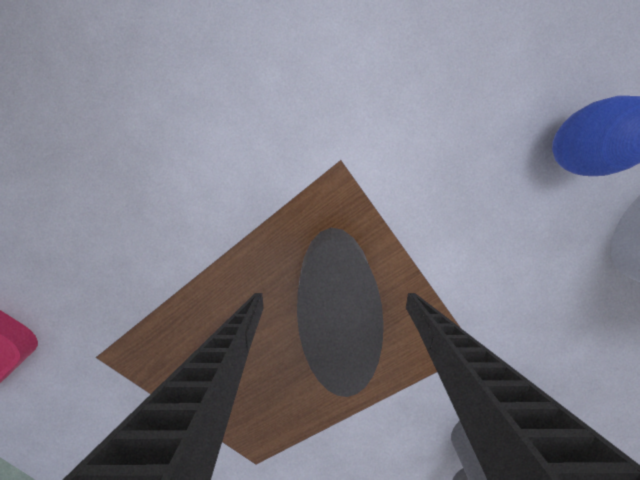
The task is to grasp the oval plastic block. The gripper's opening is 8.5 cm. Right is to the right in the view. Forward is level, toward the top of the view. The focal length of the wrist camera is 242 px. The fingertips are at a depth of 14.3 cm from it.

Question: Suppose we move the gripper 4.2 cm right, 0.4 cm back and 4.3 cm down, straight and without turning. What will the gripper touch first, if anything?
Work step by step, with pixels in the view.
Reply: Path of the gripper's tip: [335, 300] to [385, 271]
Height above the table: 4.7 cm to 0.3 cm
After 3.4 cm, a finger hits the oval plastic block at [304, 275].
Answer: The oval plastic block

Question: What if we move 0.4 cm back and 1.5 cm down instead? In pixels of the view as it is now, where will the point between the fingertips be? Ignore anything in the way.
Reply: [333, 292]

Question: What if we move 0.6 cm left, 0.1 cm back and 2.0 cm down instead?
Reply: [323, 284]
